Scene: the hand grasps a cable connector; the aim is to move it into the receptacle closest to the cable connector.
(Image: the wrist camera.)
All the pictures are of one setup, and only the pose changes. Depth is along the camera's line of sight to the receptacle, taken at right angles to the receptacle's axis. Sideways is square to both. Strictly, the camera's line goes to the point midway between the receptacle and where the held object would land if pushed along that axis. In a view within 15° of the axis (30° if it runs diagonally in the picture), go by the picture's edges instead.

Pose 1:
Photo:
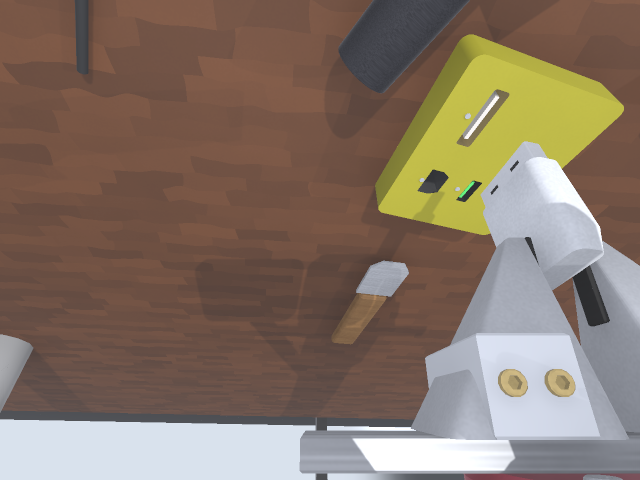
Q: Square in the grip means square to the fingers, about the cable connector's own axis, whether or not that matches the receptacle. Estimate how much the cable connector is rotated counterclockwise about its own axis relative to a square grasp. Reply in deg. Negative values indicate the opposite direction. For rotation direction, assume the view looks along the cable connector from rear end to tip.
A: -12.4
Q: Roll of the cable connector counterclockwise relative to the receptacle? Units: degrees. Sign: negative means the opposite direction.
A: 4.9

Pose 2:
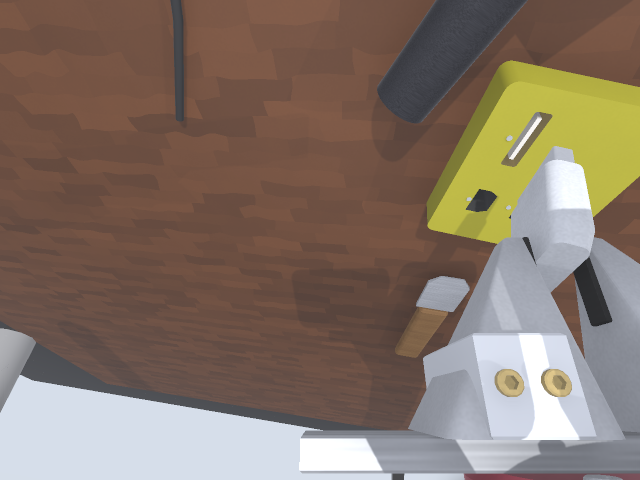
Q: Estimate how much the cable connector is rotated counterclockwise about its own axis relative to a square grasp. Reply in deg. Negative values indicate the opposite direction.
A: -2.3
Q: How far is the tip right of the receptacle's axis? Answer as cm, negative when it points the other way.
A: 0.1
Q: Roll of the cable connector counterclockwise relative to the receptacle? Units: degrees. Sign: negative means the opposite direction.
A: 5.4

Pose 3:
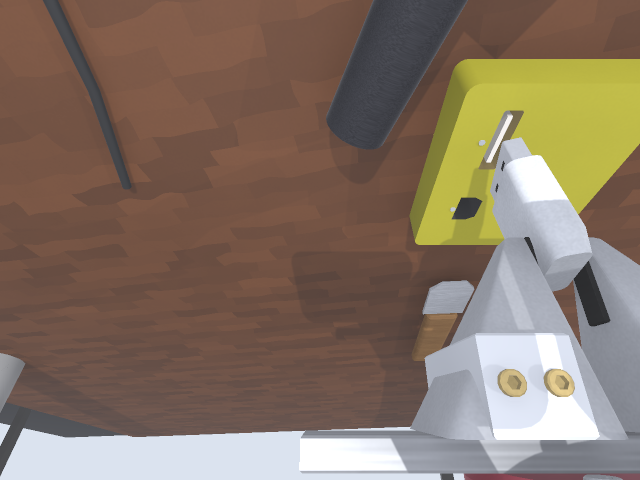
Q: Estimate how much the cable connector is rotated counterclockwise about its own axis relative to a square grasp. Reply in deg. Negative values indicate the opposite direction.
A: 13.7
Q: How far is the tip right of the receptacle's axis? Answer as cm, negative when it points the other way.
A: -0.2
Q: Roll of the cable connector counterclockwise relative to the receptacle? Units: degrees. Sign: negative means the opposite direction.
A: 13.8

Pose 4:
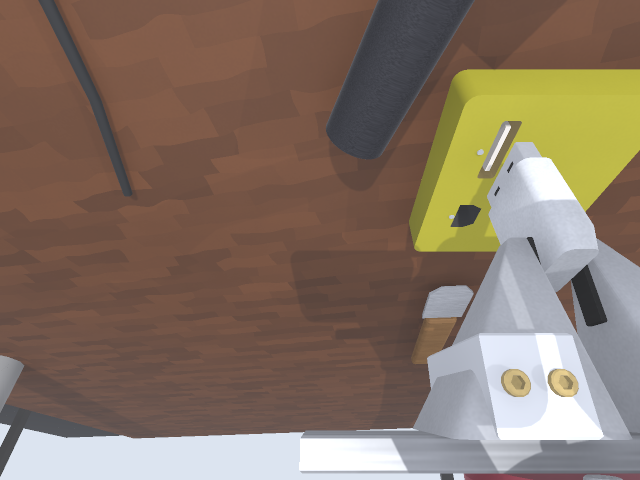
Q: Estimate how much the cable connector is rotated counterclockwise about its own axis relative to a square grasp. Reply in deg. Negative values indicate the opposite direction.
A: 0.0
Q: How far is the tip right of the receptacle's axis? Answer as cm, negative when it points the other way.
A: 0.0
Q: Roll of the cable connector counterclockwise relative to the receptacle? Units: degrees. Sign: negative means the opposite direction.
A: 0.0

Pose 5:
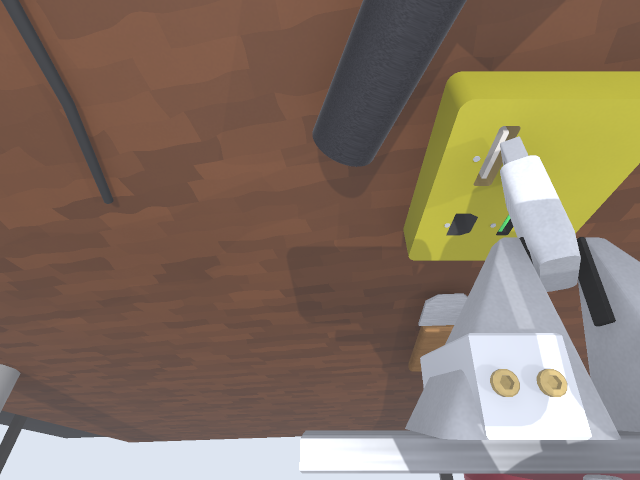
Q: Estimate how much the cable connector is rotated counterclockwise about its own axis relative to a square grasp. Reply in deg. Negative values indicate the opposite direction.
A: 29.7
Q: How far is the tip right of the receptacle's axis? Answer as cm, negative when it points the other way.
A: 0.4
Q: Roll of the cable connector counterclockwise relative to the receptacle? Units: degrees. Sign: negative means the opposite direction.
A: 29.7

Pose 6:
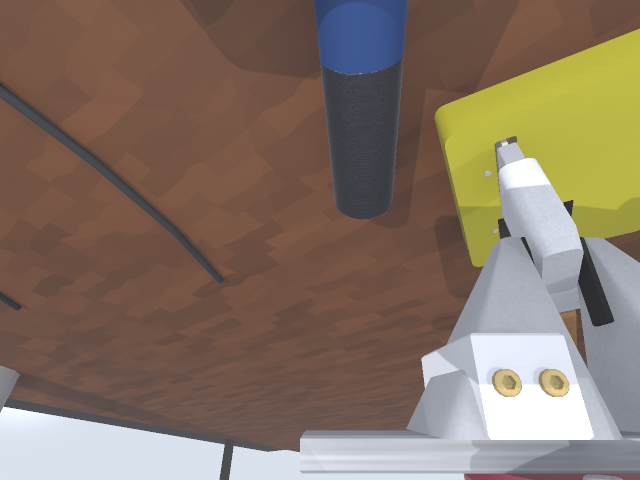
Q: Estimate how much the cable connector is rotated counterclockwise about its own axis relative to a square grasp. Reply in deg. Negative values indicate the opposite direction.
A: 25.6
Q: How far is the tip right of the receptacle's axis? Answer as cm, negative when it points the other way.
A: 0.0
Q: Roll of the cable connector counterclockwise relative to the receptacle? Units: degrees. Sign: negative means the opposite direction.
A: 0.0
